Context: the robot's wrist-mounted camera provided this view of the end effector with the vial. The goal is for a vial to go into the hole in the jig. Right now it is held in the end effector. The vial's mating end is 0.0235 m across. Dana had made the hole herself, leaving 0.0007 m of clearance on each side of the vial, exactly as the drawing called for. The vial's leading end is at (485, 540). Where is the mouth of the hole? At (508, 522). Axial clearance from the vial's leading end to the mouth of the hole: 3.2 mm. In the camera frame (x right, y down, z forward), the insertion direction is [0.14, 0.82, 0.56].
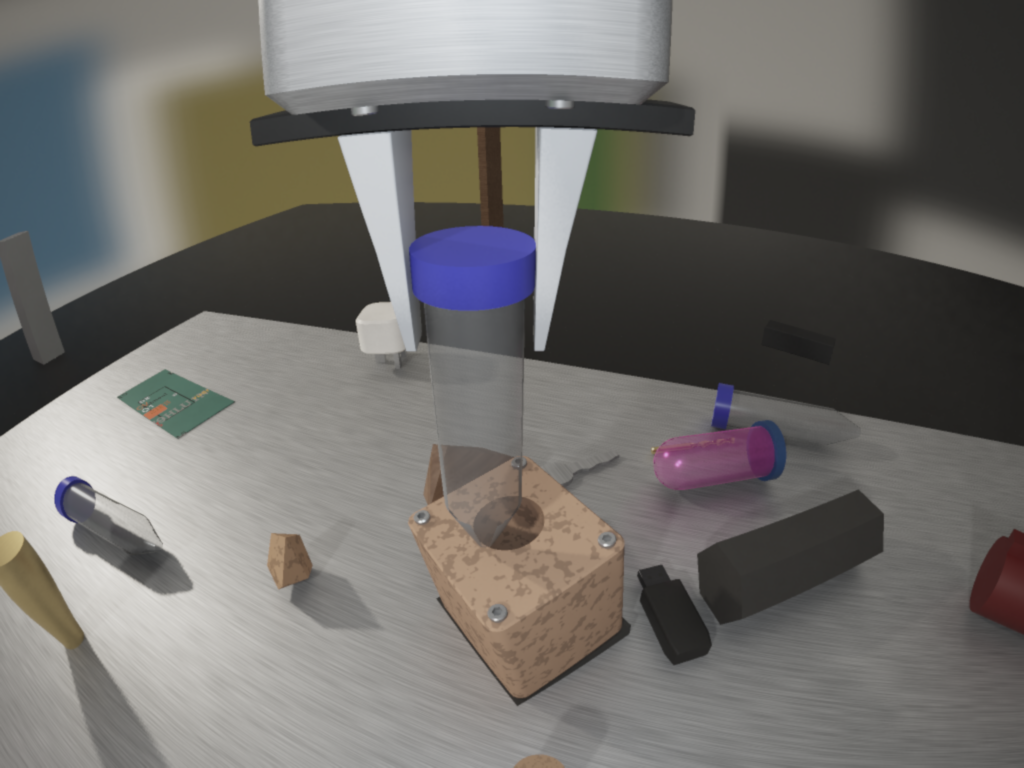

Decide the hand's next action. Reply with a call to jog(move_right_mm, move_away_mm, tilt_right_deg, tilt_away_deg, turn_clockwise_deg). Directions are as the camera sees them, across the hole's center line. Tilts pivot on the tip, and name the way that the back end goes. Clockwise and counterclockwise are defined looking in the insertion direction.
jog(9.2, 8.5, -8, 1, 0)

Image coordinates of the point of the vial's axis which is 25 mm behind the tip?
(482, 487)

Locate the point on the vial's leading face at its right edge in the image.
(494, 539)

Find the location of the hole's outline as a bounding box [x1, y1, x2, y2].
[473, 495, 544, 550]

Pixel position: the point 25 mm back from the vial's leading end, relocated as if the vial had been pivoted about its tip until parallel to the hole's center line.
(470, 489)

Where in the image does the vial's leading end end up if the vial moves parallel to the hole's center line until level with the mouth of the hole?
(487, 546)

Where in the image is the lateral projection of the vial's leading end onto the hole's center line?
(507, 516)
